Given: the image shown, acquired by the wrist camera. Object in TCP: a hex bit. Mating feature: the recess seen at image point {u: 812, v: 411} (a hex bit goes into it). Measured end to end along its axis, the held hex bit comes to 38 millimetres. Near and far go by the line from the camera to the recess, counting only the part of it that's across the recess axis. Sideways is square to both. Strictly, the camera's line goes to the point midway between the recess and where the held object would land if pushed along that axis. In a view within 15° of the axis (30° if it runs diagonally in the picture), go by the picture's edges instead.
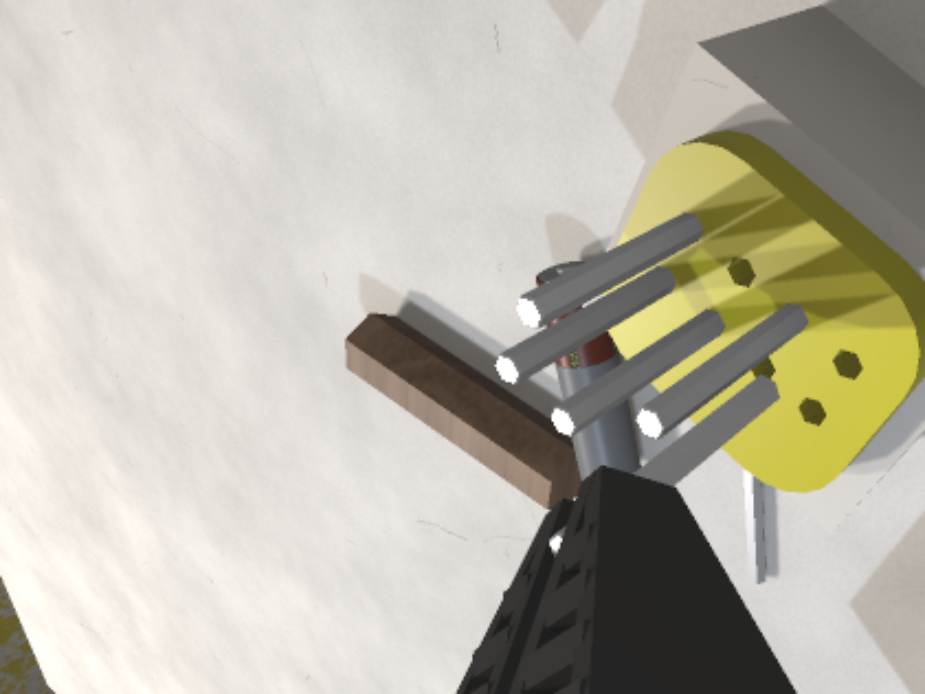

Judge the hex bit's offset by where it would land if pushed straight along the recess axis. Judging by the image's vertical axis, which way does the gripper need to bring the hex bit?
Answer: Down
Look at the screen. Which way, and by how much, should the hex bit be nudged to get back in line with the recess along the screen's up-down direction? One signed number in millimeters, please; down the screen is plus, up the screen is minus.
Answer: +6.3 mm
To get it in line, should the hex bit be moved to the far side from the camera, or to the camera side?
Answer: To the far side from the camera, 10.3 mm.
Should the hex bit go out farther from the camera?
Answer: Yes
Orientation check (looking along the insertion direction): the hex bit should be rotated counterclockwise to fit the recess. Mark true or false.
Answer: True
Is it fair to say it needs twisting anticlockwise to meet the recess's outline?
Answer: Yes
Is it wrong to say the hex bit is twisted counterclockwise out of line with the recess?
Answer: Yes
